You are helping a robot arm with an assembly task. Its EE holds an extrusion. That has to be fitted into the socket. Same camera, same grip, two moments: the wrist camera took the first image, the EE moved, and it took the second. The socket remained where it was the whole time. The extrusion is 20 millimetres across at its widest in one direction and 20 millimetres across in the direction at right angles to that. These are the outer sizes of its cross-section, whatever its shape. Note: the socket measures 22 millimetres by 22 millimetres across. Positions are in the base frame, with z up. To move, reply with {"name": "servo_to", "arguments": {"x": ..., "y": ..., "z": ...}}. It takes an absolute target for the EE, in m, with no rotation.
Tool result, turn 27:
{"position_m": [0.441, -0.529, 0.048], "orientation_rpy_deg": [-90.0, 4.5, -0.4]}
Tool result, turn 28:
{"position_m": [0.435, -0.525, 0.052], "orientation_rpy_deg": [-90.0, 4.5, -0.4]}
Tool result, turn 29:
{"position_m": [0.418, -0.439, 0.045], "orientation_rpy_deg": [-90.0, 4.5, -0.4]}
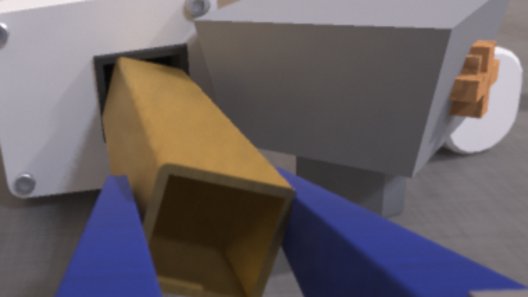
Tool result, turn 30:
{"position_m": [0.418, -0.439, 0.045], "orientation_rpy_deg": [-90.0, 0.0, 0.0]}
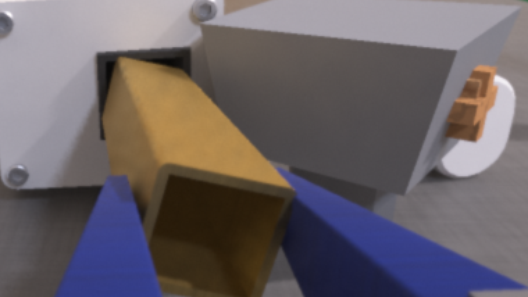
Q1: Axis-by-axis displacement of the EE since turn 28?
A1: [-0.017, 0.086, -0.007]
